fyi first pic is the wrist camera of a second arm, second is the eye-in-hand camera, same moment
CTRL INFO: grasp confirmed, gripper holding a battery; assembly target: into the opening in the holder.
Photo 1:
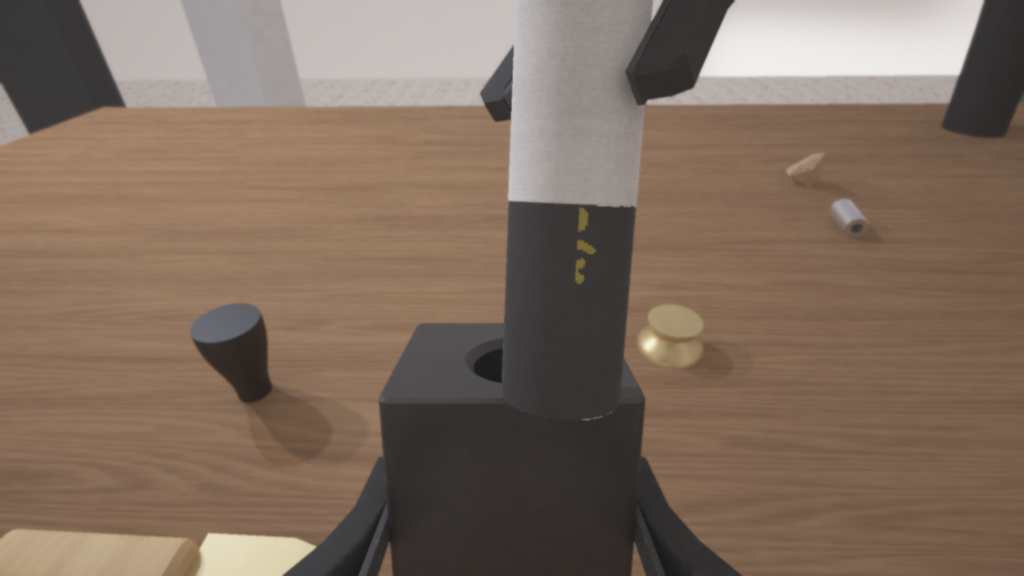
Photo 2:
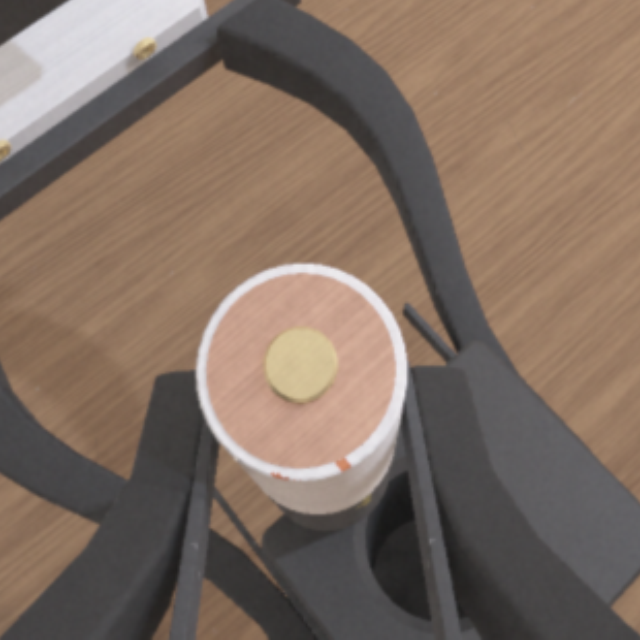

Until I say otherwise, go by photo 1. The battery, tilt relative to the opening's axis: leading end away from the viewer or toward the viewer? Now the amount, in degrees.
5 degrees toward

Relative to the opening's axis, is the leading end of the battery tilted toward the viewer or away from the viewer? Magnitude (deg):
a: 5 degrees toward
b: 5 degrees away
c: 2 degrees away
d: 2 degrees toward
a

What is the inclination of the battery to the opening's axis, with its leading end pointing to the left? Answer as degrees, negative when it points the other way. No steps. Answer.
+2

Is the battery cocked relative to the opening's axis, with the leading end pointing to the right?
no

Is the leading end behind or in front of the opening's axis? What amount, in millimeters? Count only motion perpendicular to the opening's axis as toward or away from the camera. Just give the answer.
17 mm in front
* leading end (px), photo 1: [560, 396]
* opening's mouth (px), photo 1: [525, 358]
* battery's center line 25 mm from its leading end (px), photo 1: [569, 235]
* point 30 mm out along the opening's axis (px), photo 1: [526, 198]
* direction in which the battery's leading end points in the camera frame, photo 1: [-0.04, 0.98, 0.18]
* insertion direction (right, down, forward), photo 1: [0.00, 0.96, 0.27]
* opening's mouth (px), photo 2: [437, 538]
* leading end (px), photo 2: [326, 460]
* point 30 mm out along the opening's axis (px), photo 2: [444, 495]
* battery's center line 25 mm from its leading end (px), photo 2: [319, 434]
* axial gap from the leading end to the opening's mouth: 1 mm
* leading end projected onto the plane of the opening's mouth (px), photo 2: [327, 461]
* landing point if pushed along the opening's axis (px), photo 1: [559, 403]

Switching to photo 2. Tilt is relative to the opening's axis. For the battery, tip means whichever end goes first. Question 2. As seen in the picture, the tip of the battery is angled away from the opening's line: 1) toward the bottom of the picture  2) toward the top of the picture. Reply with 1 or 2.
2

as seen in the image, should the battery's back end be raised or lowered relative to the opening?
it should be raised.
